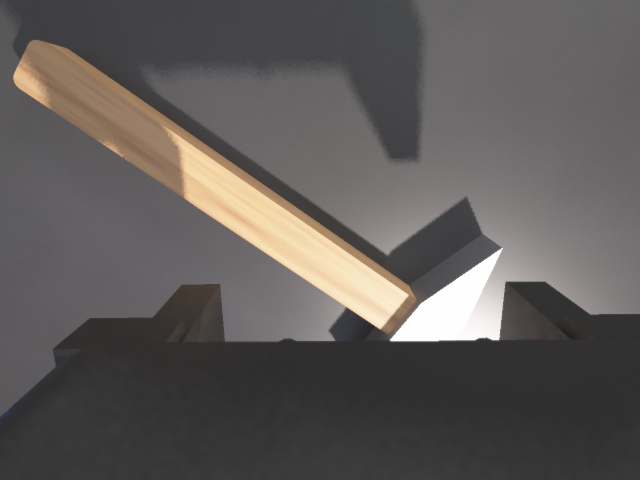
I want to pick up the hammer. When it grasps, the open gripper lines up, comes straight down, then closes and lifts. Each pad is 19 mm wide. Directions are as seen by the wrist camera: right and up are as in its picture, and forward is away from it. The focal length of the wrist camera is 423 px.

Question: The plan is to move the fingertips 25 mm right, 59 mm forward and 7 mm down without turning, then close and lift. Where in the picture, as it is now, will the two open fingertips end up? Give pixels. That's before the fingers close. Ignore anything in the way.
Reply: (311, 306) and (500, 304)

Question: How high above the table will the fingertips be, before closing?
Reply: 4 mm

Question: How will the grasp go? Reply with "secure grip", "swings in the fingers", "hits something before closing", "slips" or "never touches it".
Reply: secure grip

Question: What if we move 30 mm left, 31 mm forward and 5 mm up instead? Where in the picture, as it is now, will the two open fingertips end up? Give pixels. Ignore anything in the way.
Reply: (161, 286) and (383, 284)

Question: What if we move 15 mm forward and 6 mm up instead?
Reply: (233, 287) and (481, 285)

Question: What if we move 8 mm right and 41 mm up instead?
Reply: (250, 175) and (528, 172)
